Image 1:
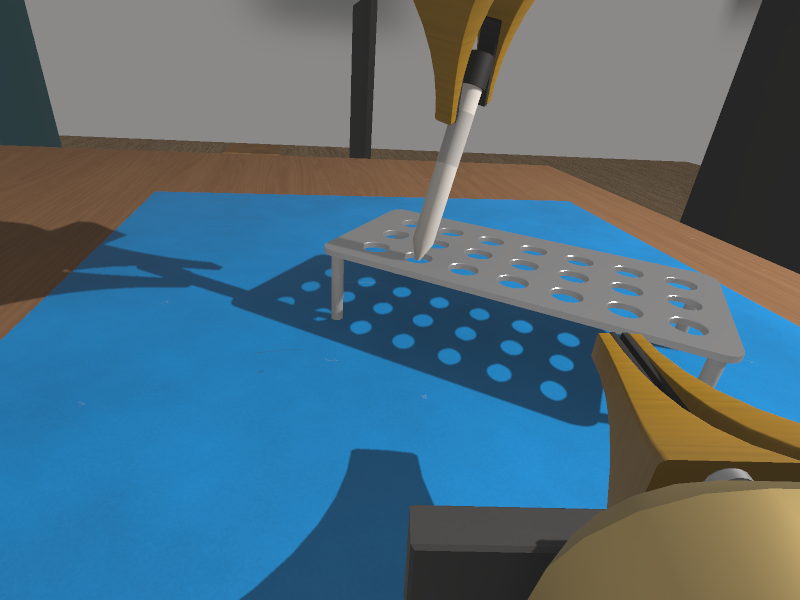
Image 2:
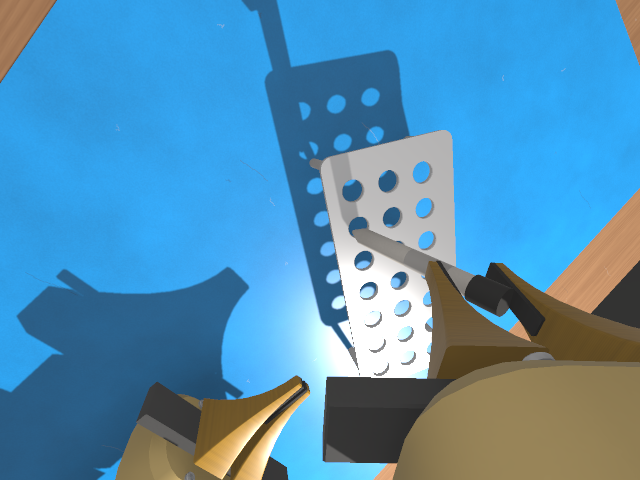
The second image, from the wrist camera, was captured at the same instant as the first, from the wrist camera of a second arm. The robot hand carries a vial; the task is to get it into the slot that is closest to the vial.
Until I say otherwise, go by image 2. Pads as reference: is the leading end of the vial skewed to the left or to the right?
left

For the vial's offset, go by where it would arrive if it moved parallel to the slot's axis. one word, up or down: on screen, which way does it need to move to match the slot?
up

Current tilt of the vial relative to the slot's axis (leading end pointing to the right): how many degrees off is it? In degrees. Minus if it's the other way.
-17

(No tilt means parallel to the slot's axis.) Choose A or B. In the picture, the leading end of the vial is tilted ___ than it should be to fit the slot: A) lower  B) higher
B

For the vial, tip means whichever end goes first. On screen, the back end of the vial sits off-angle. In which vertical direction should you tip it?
Up
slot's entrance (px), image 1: (417, 257)
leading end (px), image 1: (417, 259)
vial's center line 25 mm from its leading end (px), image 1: (437, 196)
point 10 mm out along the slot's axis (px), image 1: (420, 233)
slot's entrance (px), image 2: (359, 227)
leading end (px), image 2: (353, 231)
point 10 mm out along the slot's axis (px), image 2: (367, 233)
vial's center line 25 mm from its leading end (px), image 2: (389, 248)
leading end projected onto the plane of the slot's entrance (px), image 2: (353, 231)
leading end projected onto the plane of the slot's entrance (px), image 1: (417, 260)

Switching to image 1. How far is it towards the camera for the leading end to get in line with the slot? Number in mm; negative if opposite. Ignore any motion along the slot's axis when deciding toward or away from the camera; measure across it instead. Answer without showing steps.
-3.5

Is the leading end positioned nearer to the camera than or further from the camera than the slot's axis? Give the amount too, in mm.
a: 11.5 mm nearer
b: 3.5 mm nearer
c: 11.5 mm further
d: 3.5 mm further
b
